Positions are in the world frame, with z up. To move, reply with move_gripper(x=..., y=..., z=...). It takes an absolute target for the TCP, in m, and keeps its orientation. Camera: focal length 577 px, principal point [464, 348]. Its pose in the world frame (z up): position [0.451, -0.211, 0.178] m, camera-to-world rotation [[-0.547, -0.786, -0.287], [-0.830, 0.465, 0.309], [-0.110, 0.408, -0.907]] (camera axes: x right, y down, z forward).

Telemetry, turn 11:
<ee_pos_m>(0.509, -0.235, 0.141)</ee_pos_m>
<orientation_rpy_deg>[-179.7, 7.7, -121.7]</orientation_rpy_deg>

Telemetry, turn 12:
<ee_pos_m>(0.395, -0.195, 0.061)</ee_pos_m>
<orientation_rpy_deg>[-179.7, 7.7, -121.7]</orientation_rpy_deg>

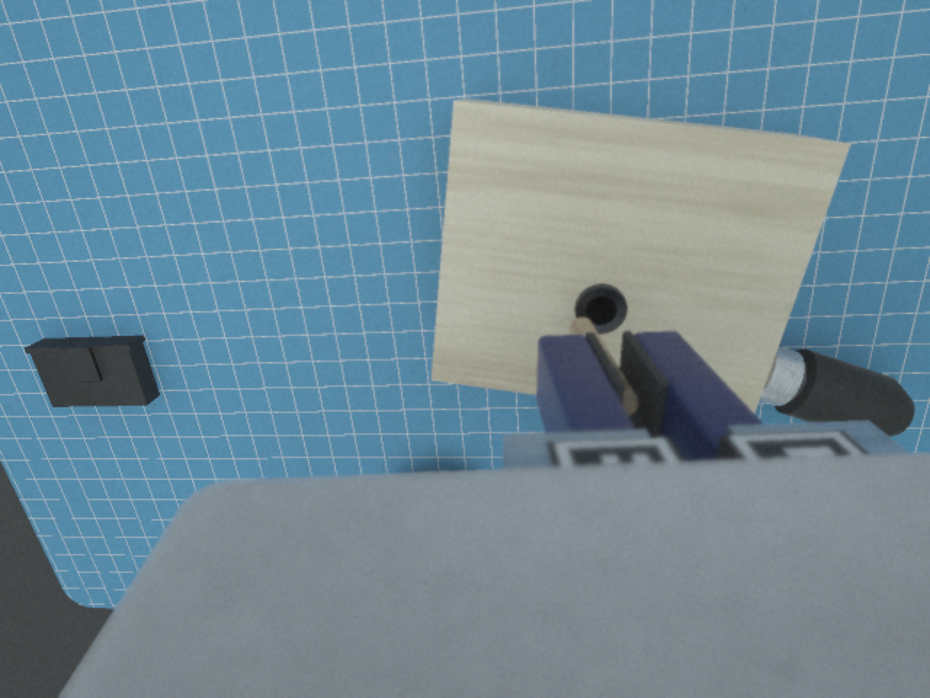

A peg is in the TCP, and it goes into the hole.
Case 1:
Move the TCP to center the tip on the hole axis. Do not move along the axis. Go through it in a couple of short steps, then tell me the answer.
Now at (0.395, -0.195, 0.061)
Move by (0.000, -0.006, 0.000)
x: 0.395 + 0.000 = 0.395
y: -0.195 - 0.006 = -0.201
z: 0.061 + 0.000 = 0.061
Final answer: move_gripper(x=0.395, y=-0.201, z=0.061)
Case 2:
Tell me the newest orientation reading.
[-179.7, 7.7, -121.7]
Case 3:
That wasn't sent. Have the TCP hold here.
move_gripper(x=0.395, y=-0.195, z=0.061)
